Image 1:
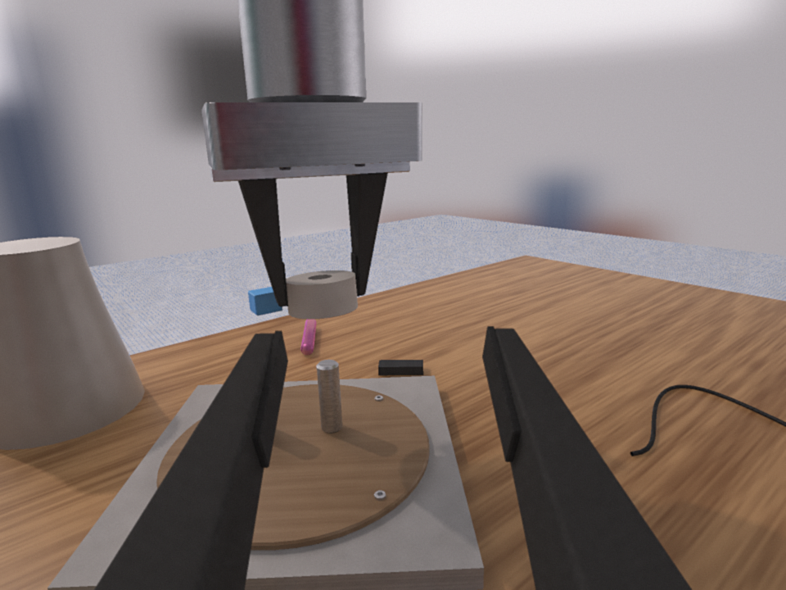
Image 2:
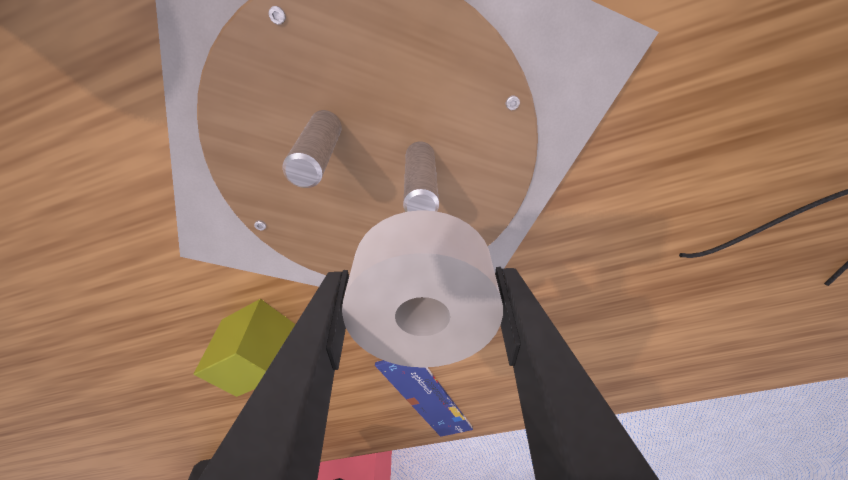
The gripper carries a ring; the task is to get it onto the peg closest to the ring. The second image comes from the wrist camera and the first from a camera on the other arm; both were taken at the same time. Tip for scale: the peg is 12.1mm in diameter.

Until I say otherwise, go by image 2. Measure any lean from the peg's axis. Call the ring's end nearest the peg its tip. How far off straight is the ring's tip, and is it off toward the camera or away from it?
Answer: 4°, away from the camera
